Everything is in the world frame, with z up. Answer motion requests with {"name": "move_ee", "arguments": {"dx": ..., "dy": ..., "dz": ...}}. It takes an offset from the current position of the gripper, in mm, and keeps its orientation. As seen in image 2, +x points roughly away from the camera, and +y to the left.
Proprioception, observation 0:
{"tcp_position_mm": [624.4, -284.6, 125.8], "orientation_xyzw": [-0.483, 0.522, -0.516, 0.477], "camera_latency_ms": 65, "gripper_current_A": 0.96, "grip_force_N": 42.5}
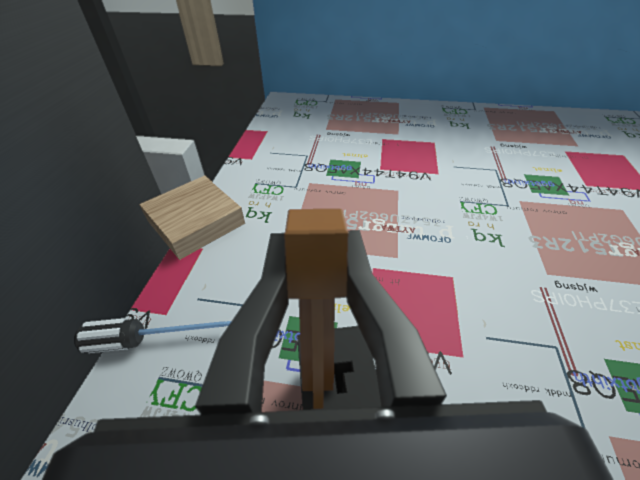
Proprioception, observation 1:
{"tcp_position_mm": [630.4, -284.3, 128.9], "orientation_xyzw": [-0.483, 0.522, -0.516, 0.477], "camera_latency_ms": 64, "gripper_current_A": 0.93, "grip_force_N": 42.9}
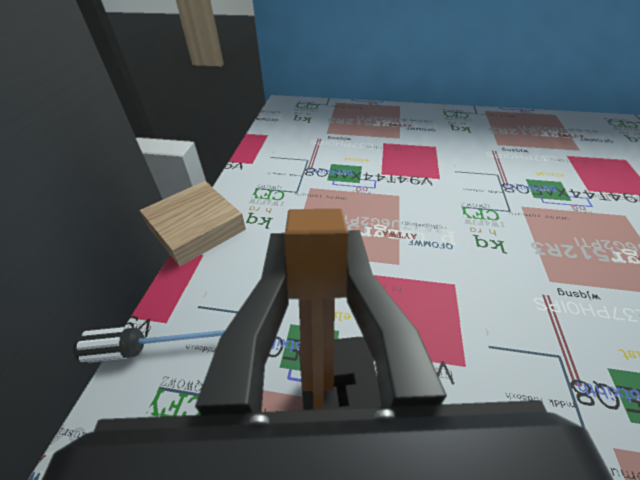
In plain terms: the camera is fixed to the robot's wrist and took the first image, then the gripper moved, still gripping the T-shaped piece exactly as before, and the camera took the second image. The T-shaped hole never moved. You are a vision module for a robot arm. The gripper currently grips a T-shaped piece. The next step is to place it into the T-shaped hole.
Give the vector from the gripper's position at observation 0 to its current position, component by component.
[6.0, 0.3, 3.1]

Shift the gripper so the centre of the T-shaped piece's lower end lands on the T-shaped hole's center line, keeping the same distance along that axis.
{"name": "move_ee", "arguments": {"dx": 3.6, "dy": -13.8, "dz": 0.0}}
